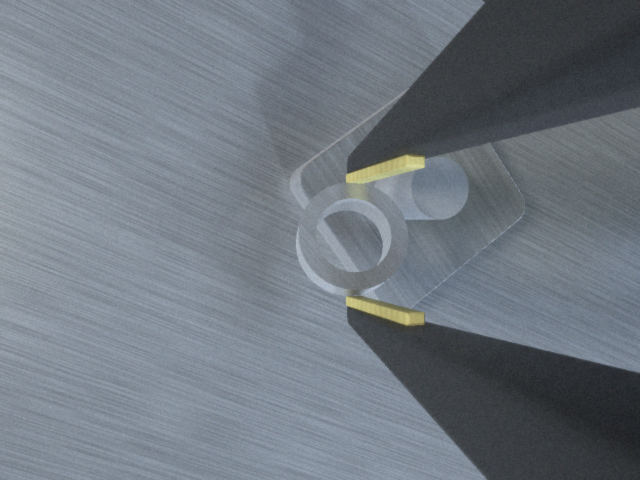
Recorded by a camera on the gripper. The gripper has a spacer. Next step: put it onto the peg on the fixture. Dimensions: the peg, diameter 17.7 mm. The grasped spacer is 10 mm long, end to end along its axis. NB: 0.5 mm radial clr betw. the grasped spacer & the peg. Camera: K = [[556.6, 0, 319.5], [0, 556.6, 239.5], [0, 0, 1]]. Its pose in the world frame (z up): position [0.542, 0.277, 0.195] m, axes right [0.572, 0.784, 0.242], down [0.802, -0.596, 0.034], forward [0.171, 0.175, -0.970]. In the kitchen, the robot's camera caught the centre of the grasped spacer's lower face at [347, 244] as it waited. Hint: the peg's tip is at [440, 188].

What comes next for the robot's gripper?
Swing the spacer's back end 16° toward the bottom of the picture and 7° to the far side, pivoting on its leading end. Move the spacer 14.7 mm toward the top of the picture and 29.2 mm to the far side. Then push it straight on.
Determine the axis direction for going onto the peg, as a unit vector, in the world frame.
[0.00, 0.00, -1.00]
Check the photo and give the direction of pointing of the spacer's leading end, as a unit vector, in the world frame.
[0.30, -0.06, -0.95]
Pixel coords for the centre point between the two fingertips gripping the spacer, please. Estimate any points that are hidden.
[353, 239]
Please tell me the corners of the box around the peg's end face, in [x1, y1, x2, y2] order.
[411, 157, 468, 219]
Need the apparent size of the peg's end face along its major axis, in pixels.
63 px
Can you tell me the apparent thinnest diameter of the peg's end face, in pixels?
57 px
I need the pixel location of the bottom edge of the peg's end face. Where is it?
[440, 219]
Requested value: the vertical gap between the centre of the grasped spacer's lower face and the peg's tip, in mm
5.2 mm
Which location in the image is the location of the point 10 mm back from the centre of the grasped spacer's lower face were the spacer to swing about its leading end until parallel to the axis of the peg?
[359, 246]
